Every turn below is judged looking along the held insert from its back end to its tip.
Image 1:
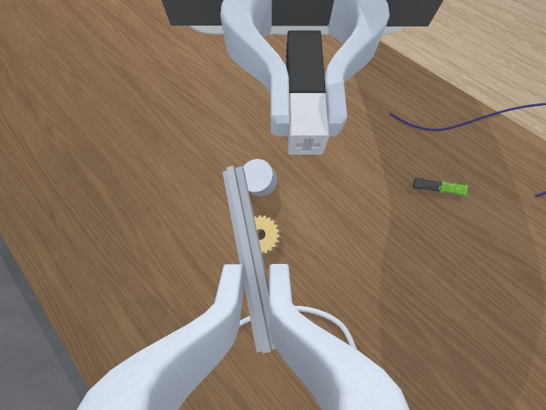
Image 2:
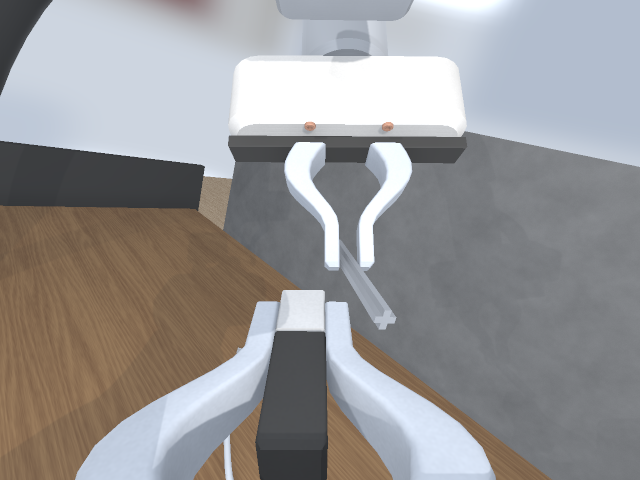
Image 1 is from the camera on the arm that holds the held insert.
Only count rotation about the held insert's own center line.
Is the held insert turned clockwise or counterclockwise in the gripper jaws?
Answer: Counterclockwise
